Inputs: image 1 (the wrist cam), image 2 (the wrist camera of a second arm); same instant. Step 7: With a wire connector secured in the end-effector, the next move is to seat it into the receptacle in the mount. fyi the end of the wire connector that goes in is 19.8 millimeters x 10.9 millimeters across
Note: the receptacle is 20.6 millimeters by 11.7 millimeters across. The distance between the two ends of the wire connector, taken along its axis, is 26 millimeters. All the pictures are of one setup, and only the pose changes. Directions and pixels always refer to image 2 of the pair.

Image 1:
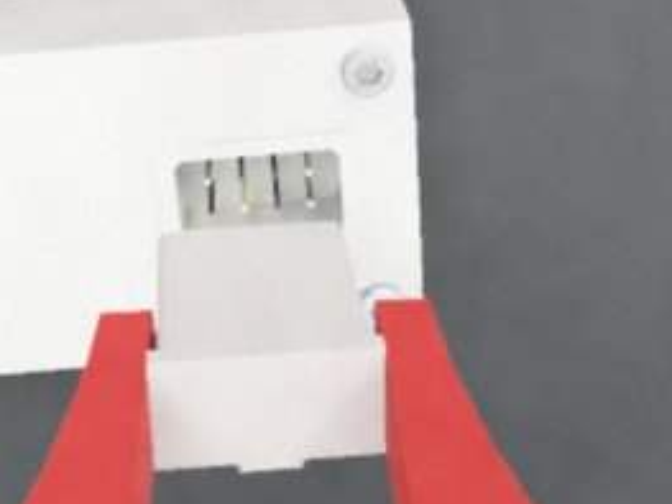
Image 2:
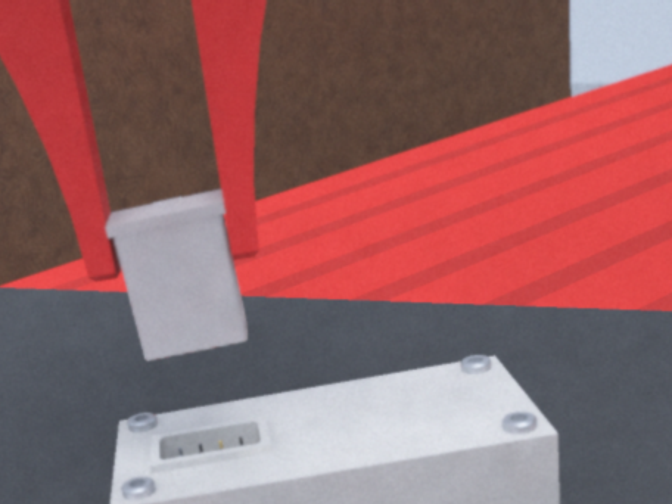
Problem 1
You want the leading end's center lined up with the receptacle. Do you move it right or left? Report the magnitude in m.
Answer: left, 0.0012 m
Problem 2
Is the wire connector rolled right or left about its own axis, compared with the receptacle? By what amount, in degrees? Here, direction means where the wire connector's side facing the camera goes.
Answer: left, 3°
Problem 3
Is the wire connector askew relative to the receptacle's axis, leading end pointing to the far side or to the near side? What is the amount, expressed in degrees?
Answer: 0°
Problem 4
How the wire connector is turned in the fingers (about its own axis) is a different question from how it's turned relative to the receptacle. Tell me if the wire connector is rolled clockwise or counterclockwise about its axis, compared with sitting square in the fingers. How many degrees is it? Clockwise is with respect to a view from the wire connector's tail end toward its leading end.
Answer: 0°
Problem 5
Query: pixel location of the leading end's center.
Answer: (197, 342)
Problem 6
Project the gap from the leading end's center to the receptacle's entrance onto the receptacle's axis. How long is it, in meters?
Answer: 0.0212 m

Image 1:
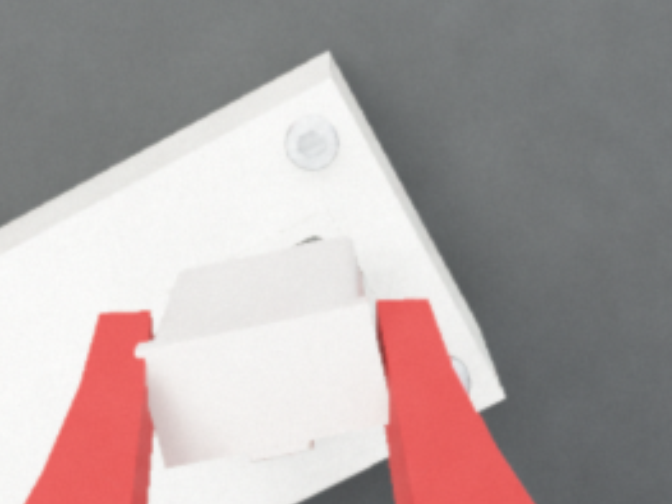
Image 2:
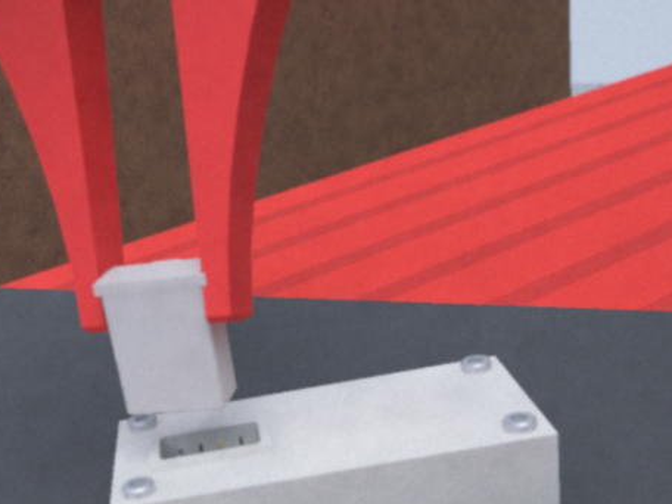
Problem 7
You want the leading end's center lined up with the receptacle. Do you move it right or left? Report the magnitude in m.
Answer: right, 0.0037 m
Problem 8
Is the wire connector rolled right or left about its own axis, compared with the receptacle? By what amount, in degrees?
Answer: left, 16°
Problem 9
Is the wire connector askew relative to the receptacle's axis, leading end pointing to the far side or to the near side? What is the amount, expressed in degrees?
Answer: 0°
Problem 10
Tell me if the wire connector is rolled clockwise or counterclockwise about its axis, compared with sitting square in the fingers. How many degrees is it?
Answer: counterclockwise, 11°
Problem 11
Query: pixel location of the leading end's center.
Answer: (182, 401)
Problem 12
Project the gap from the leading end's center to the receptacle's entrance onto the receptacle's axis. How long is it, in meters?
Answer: 0.0108 m
